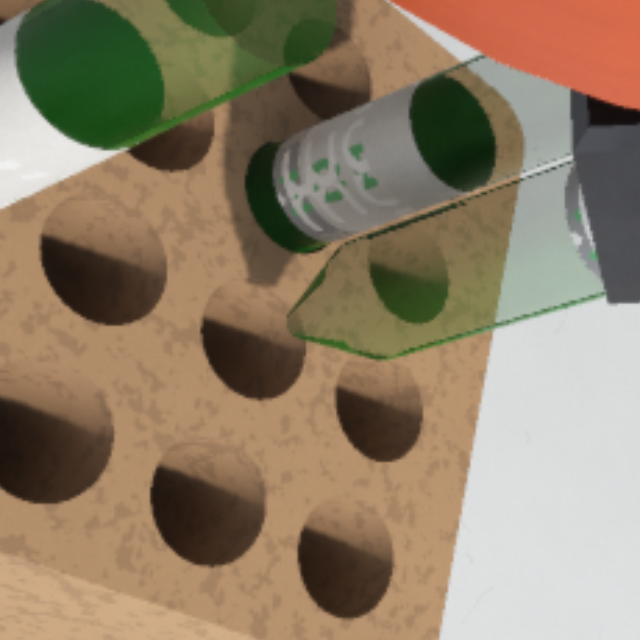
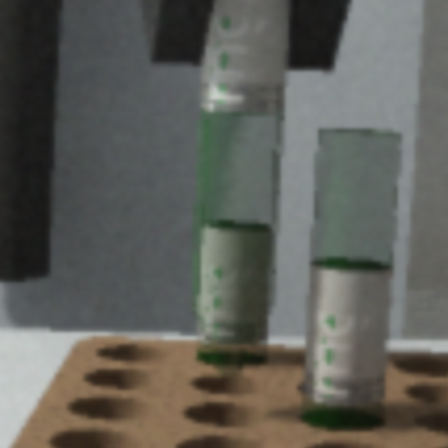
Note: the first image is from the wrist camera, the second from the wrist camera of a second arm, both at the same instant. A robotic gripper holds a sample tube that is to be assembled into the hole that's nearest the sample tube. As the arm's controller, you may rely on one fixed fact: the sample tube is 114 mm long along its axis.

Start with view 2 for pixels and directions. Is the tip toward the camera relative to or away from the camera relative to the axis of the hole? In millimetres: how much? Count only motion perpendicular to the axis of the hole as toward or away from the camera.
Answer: 0.3 mm toward
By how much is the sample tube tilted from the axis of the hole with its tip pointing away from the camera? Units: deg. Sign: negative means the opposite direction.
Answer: 0
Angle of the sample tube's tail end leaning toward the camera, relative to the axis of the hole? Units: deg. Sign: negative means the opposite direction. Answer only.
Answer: 0
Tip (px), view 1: [298, 323]
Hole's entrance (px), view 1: [255, 338]
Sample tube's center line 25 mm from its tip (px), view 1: [422, 282]
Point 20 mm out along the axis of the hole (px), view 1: [349, 307]
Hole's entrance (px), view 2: [225, 414]
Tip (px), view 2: [229, 375]
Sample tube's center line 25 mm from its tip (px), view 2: [234, 261]
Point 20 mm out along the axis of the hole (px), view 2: [229, 324]
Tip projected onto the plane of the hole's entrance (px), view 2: [227, 415]
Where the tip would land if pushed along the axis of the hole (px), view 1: [257, 336]
